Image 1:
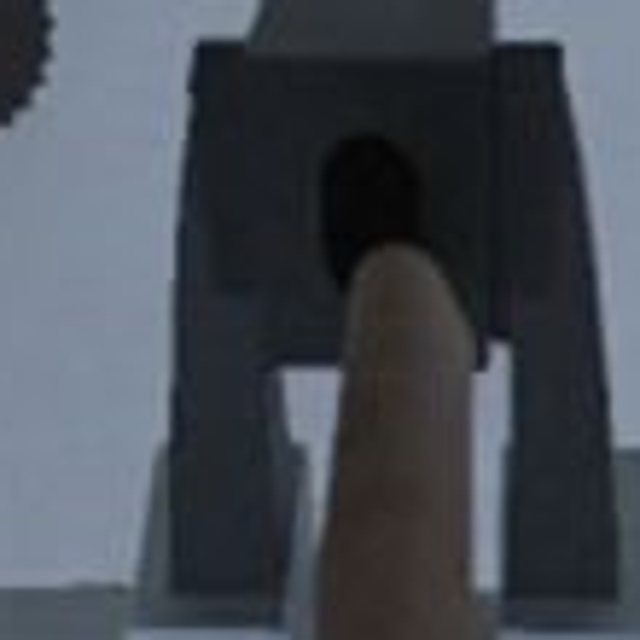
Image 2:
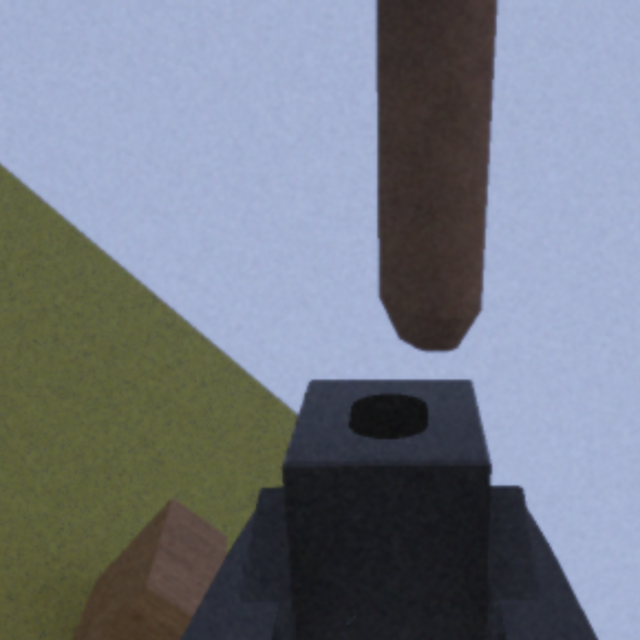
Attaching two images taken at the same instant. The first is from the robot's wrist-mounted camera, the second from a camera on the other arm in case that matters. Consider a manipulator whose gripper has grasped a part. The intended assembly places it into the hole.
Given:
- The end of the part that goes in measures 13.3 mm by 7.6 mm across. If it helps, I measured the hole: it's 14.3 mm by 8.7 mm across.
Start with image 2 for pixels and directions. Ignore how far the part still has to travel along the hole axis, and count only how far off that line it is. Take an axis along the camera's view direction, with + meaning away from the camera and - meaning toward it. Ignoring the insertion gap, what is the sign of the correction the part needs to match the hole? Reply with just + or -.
+
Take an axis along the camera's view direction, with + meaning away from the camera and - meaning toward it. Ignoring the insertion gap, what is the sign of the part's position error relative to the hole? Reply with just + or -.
-
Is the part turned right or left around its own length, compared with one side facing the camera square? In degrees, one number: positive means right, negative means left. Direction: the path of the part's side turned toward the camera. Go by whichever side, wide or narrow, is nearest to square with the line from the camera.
+28
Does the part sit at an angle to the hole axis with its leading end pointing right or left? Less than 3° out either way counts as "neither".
neither
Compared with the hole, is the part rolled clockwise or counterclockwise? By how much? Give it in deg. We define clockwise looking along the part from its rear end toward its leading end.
26° counterclockwise
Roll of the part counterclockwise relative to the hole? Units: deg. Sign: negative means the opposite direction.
+26
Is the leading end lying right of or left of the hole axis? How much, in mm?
4.2 mm right
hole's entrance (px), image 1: (370, 221)
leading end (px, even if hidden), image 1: (415, 306)
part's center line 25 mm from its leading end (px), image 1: (407, 429)
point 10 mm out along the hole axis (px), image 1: (363, 261)
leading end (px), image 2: (427, 341)
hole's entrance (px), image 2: (389, 415)
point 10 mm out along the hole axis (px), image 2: (387, 325)
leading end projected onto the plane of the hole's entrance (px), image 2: (427, 427)
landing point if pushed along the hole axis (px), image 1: (420, 268)
